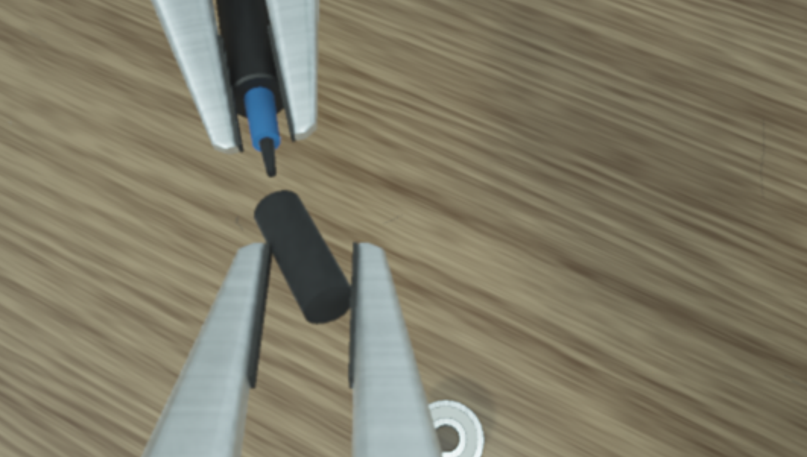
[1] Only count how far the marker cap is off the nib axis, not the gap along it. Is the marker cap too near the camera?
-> Yes
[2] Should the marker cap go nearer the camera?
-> No
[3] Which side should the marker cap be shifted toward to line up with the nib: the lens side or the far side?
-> the far side
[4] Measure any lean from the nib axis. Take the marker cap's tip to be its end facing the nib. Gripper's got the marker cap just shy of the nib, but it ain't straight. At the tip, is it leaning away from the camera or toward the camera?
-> Away
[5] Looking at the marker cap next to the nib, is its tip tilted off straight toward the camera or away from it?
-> Its tip is tilted off away from the camera.
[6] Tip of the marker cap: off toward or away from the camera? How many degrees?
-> Away, 4°
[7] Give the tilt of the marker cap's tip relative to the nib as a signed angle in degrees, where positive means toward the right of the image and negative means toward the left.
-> -14°
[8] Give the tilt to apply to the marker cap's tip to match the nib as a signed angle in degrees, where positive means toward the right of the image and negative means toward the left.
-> +14°
